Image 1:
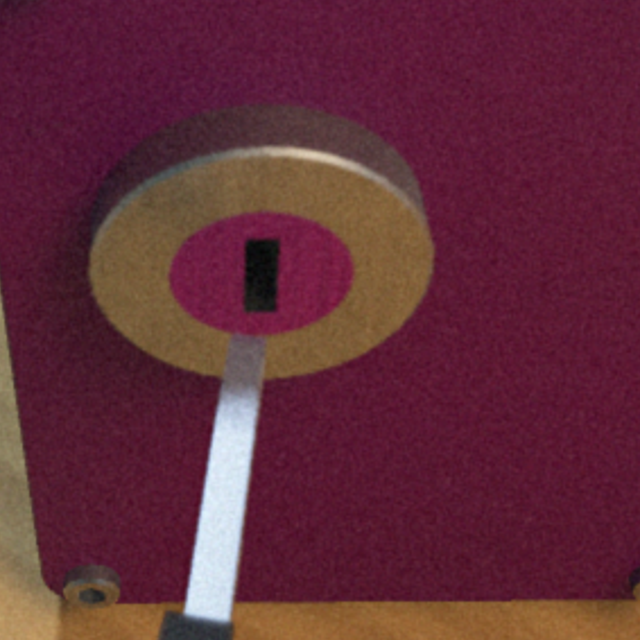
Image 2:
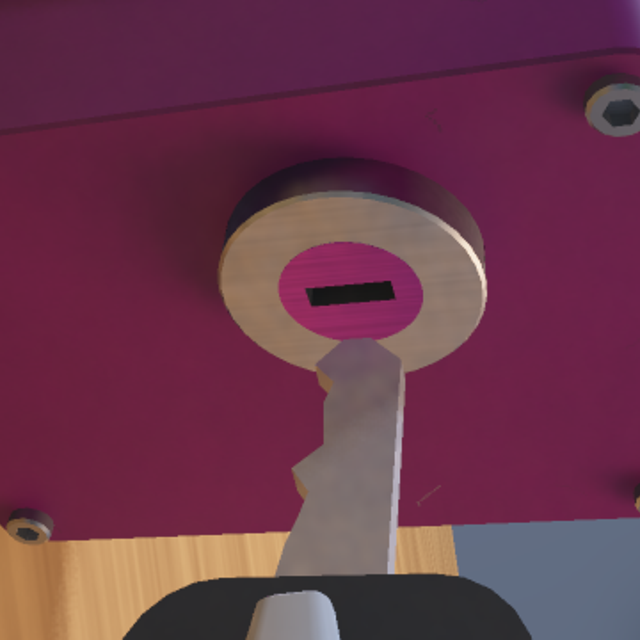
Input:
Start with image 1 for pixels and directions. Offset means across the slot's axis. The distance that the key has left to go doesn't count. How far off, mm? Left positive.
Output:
1.3 mm
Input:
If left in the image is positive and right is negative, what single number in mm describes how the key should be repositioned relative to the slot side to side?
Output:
-1.3 mm
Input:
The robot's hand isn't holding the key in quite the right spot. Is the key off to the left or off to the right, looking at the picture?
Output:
It's off to the left.
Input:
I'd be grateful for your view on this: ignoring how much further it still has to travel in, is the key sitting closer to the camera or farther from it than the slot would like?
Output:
closer
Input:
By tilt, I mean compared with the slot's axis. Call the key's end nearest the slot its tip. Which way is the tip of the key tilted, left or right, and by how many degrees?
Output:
Right, 10 degrees
